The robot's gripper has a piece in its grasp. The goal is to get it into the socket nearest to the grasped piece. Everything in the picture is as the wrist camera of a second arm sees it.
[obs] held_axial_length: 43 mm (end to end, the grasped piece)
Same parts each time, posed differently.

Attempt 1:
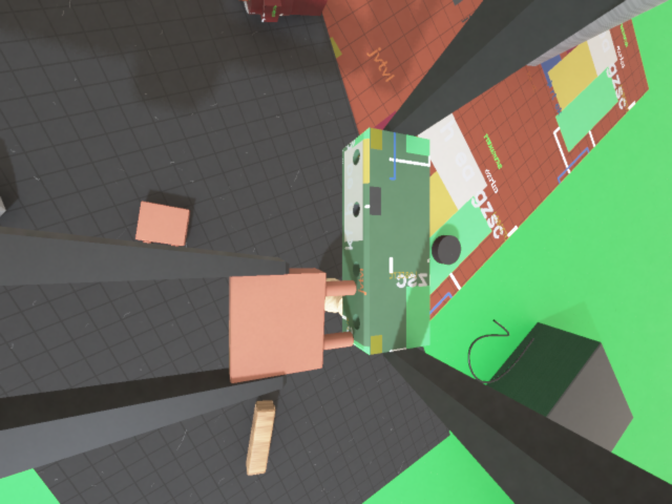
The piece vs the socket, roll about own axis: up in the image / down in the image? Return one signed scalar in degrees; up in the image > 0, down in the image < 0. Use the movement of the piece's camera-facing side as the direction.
-6
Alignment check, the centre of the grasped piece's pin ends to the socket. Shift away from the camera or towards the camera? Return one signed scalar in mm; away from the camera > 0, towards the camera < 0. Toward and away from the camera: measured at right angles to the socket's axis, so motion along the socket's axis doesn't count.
-1.8
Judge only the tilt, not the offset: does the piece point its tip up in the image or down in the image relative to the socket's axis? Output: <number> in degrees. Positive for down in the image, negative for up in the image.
0
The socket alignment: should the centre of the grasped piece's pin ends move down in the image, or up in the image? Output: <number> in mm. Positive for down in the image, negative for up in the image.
-6.2
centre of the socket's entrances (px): (356, 295)
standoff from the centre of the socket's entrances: 1.2 mm

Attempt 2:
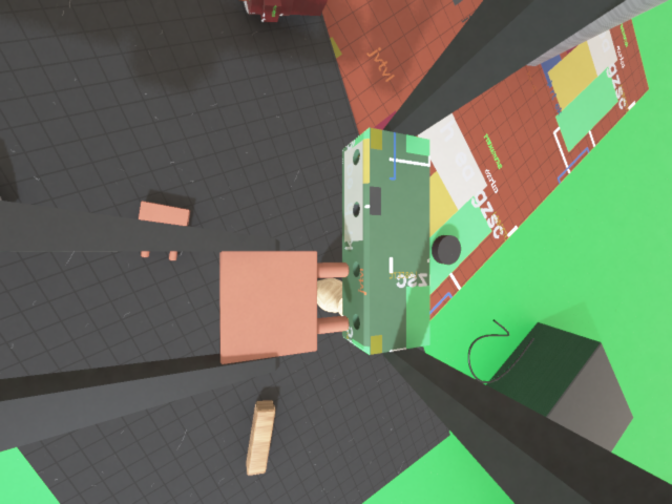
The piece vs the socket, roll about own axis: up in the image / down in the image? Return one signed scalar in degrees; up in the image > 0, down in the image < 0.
0
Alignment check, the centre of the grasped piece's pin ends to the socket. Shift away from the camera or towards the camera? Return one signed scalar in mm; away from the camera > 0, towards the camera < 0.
0.0
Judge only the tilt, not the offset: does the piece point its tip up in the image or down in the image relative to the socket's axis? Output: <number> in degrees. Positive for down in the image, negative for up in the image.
0
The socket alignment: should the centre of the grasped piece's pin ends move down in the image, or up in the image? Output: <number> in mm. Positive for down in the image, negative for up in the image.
0.0
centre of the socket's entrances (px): (356, 295)
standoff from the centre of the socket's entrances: 3.9 mm

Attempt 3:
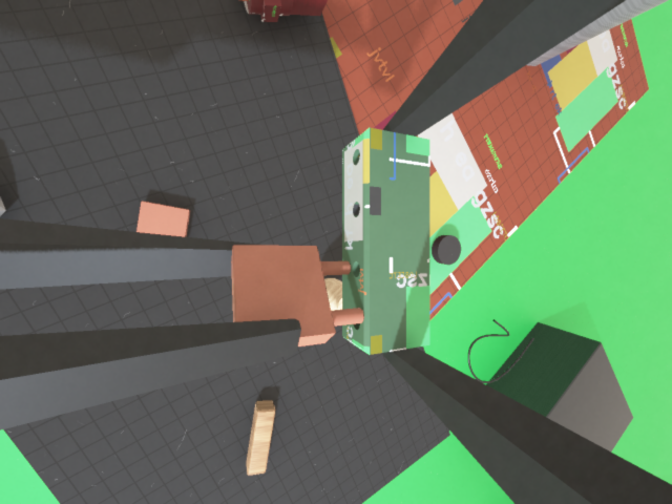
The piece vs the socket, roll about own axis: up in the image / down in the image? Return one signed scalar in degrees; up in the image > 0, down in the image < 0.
33
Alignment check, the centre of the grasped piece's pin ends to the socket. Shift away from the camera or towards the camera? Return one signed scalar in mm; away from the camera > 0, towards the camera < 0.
-0.6
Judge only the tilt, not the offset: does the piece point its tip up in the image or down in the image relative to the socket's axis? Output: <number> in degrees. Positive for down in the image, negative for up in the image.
0
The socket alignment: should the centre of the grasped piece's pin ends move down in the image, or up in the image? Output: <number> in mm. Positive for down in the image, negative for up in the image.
1.9
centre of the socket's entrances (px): (356, 295)
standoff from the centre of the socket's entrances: 0.2 mm

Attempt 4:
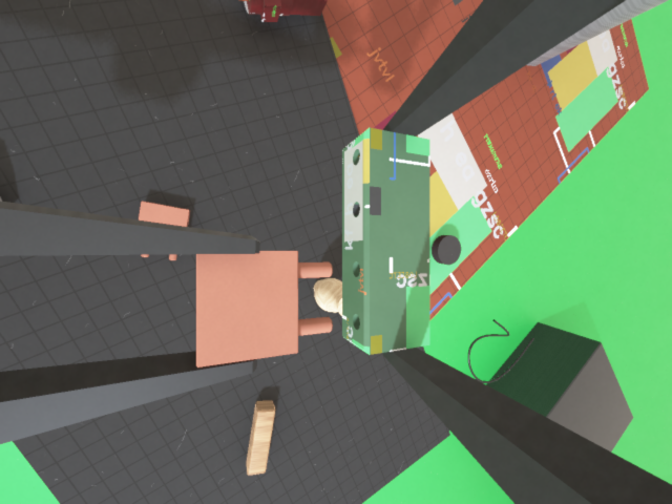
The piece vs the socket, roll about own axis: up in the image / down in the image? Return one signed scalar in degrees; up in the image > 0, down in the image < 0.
0
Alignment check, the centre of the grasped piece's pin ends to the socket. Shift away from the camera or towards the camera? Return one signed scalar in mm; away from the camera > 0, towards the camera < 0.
0.1
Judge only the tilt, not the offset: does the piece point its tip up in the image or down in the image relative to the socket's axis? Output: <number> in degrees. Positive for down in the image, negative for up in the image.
0
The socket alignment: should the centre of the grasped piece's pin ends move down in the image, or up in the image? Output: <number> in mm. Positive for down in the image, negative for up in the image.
0.2
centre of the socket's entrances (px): (356, 295)
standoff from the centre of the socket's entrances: 10.3 mm

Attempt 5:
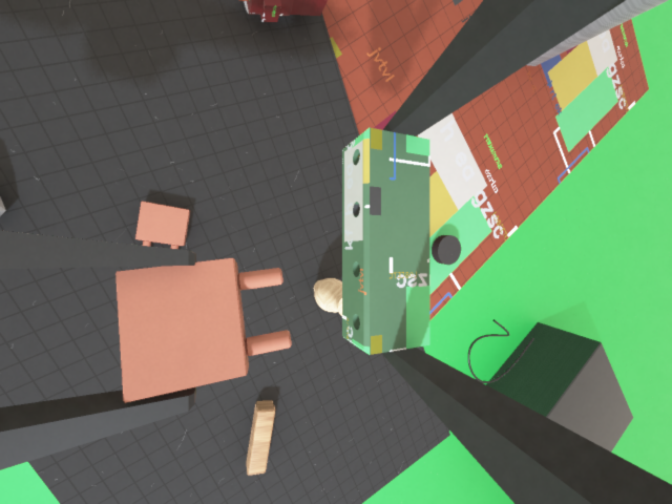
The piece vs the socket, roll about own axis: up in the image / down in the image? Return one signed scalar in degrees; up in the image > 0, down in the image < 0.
10
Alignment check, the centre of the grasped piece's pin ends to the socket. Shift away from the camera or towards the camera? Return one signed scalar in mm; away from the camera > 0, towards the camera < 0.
6.1
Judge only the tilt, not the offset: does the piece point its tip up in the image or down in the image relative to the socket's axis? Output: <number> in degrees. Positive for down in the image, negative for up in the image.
-5
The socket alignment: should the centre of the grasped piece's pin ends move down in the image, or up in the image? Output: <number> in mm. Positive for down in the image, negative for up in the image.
-2.0
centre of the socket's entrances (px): (356, 295)
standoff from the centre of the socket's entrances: 27.7 mm

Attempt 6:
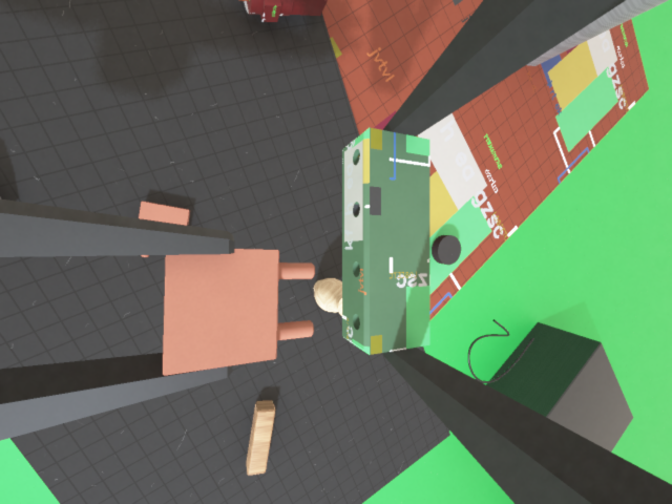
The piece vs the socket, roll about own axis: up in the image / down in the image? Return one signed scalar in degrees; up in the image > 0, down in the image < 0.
0
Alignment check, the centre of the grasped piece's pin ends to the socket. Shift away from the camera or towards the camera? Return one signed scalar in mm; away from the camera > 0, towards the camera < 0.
2.1
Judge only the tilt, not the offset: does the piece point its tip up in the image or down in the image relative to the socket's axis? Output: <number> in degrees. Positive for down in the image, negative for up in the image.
1
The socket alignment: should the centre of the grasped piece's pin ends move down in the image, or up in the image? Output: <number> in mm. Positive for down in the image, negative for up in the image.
-0.3
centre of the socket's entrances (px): (356, 295)
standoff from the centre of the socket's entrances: 17.8 mm

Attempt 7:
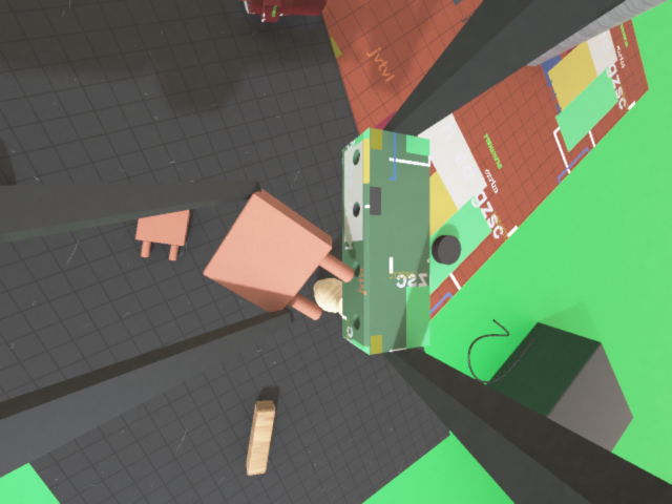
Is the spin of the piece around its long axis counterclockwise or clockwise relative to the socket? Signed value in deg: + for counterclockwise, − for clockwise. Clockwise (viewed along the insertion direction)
-28
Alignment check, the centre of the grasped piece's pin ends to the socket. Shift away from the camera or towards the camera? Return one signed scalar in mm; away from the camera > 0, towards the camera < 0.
-2.6
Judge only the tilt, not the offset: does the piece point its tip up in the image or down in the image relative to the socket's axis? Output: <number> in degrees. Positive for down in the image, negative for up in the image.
34
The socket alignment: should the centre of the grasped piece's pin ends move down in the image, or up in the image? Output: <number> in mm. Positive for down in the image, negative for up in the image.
0.3
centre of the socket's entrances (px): (356, 295)
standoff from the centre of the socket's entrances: 7.5 mm

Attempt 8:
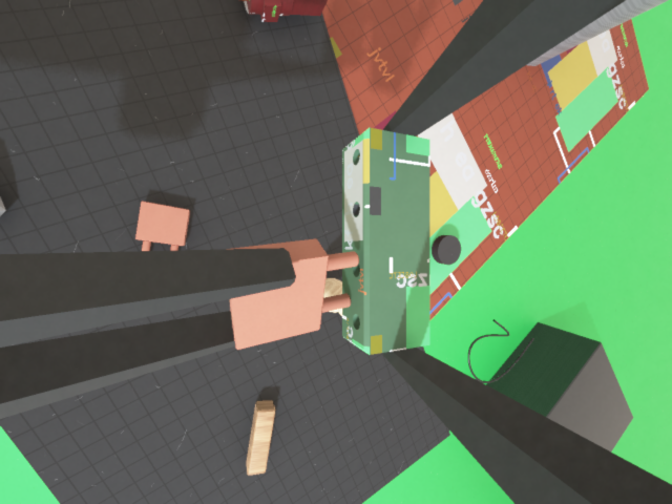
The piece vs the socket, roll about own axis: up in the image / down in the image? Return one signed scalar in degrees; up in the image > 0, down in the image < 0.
-33
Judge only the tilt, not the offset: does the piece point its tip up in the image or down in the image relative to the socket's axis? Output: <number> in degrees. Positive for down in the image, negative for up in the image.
-7
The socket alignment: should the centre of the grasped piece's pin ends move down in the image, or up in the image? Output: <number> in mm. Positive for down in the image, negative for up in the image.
5.7
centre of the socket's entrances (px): (356, 295)
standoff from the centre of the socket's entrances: 1.4 mm
